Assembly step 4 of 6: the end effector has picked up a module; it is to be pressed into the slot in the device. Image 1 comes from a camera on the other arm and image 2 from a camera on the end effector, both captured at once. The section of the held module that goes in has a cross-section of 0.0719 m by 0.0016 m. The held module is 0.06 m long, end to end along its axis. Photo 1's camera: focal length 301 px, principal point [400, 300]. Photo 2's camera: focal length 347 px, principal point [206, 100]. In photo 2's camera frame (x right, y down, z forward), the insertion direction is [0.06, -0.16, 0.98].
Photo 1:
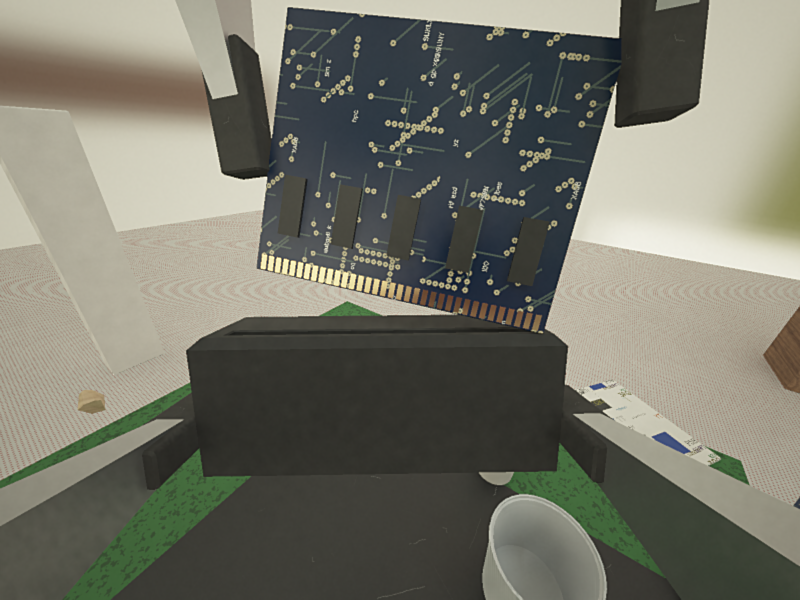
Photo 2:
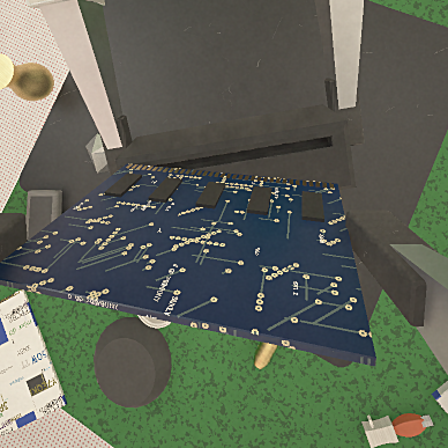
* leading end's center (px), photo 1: [390, 298]
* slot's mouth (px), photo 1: [385, 330]
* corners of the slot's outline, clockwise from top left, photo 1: [225, 335], [234, 330], [535, 327], [542, 331]
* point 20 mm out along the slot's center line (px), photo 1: [383, 246]
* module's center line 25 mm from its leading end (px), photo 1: [411, 194]
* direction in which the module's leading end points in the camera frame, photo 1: [-0.20, 0.97, 0.16]
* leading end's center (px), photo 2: [224, 174]
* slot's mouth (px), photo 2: [226, 159]
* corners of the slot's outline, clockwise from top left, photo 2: [125, 170], [331, 136], [332, 146], [128, 180]
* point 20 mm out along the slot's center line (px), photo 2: [226, 181]
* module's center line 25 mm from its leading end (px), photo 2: [204, 212]
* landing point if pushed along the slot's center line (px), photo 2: [224, 167]
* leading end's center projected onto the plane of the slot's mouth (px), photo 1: [391, 327]
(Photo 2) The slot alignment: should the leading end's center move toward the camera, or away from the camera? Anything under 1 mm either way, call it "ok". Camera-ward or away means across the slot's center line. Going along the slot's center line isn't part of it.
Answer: toward
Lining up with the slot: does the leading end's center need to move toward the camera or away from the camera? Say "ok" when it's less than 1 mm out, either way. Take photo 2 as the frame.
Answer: toward
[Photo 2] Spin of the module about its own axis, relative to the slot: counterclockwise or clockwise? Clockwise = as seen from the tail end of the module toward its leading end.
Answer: clockwise
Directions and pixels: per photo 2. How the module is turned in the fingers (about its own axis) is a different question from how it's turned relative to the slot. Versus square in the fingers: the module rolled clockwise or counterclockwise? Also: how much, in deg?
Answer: 0.6 degrees counterclockwise
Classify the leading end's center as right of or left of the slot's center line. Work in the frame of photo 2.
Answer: left
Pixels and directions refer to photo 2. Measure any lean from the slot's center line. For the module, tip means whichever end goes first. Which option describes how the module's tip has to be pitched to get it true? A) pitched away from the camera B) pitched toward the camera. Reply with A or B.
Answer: A
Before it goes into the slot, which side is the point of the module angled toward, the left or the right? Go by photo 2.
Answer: It's angled toward the right.
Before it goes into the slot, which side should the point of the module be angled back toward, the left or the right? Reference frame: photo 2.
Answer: It should be angled back toward the left.
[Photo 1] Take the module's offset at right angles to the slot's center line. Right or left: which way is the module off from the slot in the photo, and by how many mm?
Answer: Right, 1 mm
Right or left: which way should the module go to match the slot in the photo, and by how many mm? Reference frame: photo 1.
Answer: Left, 1 mm
